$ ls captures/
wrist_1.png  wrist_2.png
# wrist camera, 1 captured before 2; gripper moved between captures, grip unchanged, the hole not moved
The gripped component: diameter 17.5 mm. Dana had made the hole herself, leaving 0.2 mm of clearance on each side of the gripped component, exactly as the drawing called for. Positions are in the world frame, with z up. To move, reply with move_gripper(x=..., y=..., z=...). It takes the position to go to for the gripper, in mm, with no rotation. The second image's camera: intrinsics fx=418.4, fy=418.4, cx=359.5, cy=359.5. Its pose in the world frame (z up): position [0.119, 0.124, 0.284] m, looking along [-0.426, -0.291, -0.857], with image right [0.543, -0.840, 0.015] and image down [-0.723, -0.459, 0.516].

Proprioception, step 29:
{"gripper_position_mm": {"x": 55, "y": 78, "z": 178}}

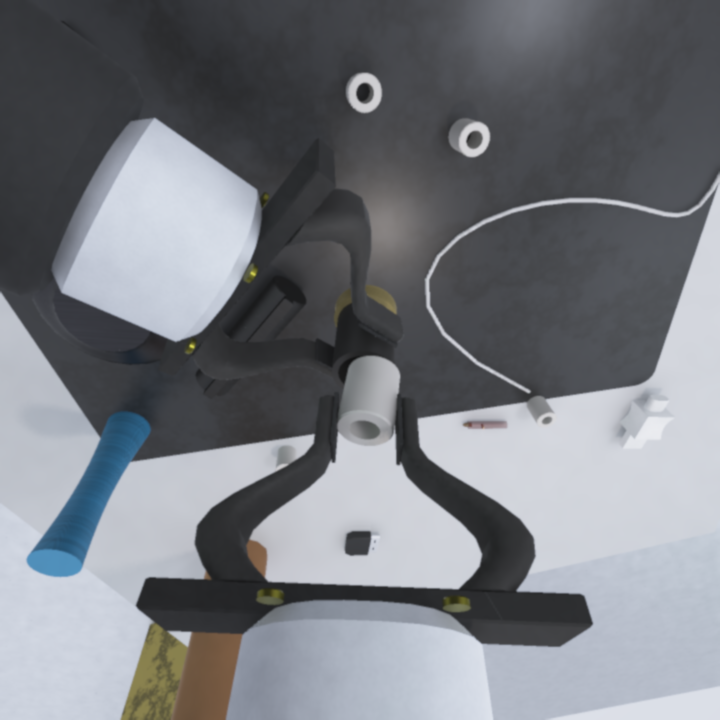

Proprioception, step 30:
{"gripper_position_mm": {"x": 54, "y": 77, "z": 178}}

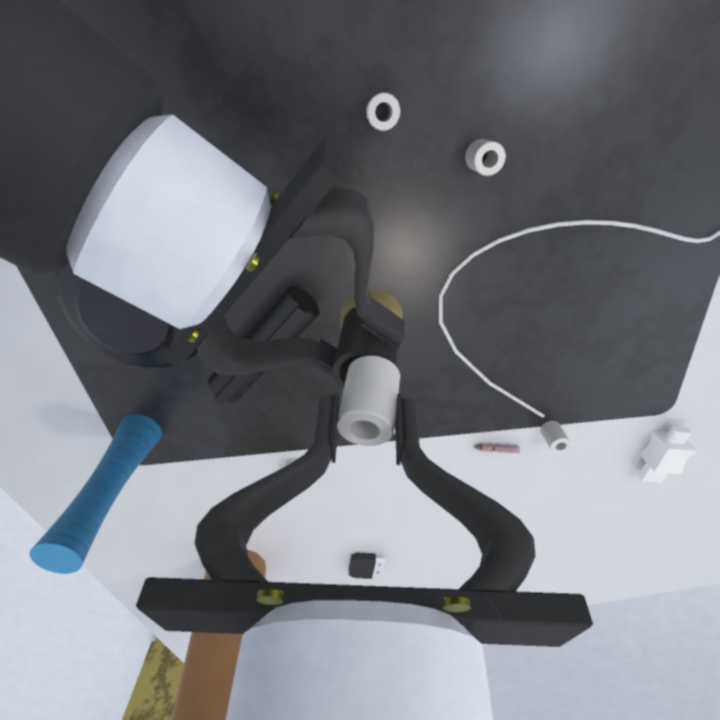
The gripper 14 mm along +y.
move_gripper(x=54, y=91, z=178)
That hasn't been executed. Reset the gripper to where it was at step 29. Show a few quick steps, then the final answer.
Now at {"x": 54, "y": 77, "z": 178}
Move by {"x": 1, "y": 1, "z": 0}
x: 54 + 1 = 55
y: 77 + 1 = 78
z: 178 + 0 = 178
Answer: move_gripper(x=55, y=78, z=178)
